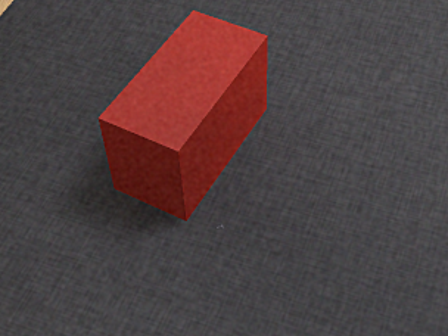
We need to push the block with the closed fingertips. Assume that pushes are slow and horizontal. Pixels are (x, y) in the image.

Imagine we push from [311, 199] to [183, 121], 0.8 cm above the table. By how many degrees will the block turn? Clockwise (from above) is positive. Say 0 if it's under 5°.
-40
